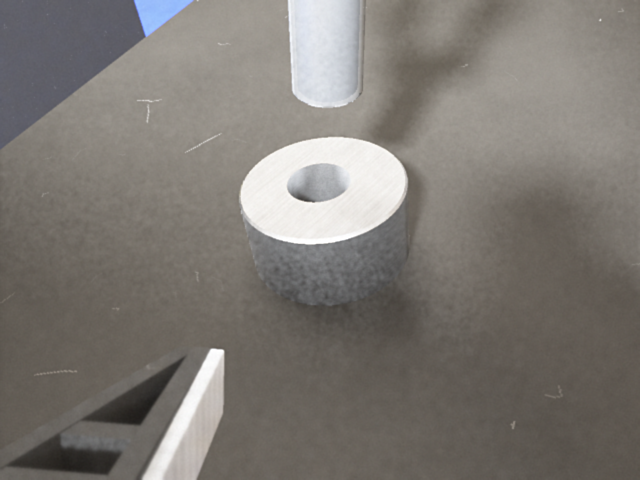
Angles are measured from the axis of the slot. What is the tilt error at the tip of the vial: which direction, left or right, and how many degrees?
Left, 6°

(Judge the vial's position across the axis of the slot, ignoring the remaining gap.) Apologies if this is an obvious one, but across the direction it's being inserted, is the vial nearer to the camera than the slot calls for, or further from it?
nearer

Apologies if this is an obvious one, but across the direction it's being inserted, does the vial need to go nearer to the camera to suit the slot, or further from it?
further

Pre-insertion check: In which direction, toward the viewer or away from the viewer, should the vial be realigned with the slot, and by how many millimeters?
Away from the viewer, 1.8 mm

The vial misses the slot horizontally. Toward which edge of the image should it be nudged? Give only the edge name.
left

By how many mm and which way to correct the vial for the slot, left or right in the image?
6.6 mm left

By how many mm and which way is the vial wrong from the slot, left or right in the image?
6.6 mm right
